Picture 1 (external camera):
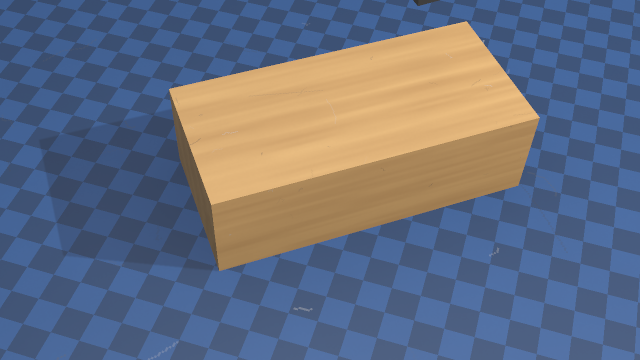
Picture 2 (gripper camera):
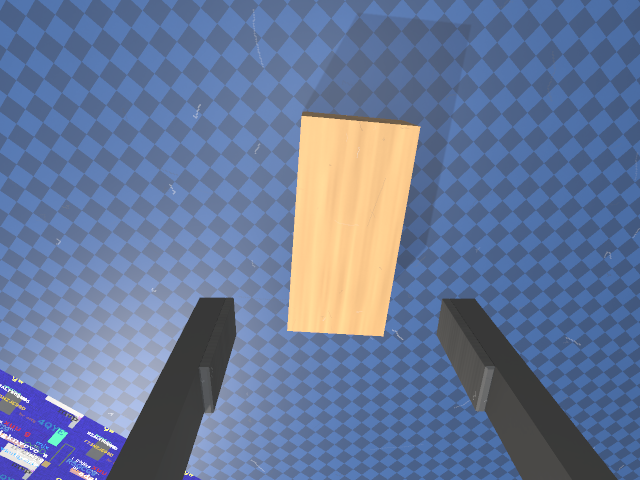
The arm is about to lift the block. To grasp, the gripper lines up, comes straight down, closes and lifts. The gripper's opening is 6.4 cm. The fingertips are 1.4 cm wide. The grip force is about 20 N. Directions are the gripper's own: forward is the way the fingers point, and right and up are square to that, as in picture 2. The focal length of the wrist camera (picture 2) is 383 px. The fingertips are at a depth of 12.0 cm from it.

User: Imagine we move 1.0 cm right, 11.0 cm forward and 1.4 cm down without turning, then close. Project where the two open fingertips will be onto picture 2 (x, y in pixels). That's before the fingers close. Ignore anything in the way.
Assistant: (287, 233) and (394, 234)

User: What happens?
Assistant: It's held firmly, and lifts cleanly.
